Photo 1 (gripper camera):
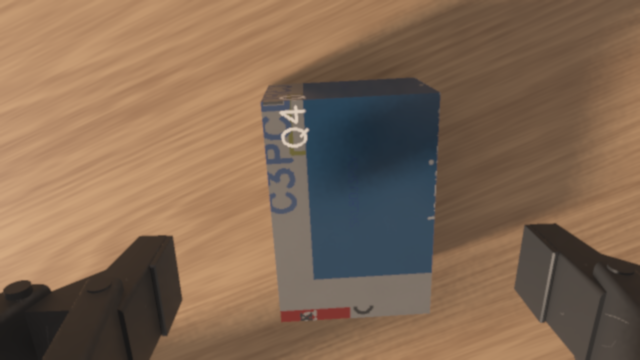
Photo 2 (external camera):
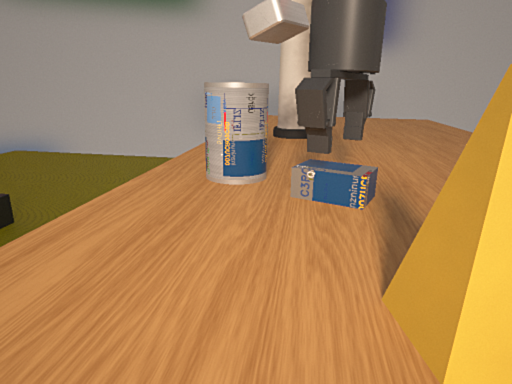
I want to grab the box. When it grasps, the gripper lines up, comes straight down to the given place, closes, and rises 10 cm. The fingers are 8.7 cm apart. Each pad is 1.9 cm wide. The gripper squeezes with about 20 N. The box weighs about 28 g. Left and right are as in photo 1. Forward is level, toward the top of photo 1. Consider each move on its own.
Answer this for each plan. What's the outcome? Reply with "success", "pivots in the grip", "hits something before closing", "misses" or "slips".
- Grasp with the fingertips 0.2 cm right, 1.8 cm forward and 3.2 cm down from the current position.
success
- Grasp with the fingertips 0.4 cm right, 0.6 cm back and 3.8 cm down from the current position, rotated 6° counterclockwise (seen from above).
success
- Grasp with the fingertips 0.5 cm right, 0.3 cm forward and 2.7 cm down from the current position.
success
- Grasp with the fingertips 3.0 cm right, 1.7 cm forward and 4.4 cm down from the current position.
hits something before closing
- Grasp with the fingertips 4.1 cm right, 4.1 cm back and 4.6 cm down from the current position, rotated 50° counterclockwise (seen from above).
misses
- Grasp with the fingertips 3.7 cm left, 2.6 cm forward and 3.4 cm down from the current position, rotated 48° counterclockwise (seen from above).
slips
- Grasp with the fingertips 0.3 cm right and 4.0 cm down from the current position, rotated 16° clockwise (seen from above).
success
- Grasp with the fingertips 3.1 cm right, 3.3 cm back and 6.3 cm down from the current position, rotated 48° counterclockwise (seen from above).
hits something before closing
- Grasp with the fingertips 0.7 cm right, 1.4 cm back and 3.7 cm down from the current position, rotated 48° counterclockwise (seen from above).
success
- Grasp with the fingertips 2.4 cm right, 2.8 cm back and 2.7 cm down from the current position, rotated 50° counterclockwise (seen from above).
slips
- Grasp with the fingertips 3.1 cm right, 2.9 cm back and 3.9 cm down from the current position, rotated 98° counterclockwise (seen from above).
hits something before closing
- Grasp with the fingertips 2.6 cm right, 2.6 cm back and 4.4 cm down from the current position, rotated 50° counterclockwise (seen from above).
slips
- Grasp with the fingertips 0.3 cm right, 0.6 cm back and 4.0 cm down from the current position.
success
